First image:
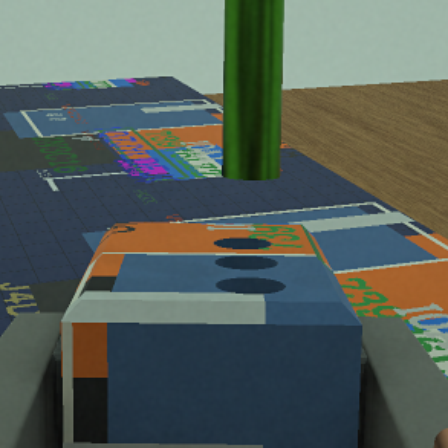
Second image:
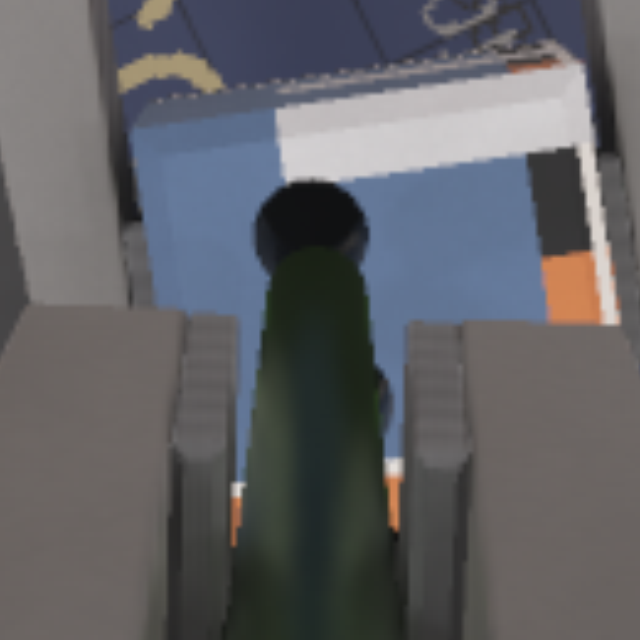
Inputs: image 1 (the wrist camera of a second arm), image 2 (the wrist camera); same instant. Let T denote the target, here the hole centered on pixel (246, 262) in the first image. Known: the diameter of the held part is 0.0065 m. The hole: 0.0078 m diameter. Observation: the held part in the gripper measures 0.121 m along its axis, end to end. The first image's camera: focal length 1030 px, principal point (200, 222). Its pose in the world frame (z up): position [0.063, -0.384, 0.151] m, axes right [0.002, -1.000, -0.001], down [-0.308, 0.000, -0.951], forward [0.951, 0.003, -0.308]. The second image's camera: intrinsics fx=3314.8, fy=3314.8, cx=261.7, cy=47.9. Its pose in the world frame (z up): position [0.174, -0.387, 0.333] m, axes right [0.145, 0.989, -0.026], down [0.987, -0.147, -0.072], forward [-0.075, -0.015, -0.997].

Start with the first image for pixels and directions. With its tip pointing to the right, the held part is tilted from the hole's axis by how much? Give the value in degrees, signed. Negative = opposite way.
0
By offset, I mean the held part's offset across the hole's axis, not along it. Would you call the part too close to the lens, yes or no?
Yes
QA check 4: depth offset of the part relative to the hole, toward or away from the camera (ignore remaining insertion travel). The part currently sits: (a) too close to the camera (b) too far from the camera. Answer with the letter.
a
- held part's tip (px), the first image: (251, 176)
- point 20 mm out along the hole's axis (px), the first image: (249, 97)
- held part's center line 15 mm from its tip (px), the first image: (253, 39)
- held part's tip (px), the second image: (317, 297)
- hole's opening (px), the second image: (336, 405)
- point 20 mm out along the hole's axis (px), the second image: (337, 459)
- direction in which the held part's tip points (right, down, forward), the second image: [0.02, -0.06, 1.00]
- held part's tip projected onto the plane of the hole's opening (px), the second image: (317, 273)
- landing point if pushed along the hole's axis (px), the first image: (248, 280)
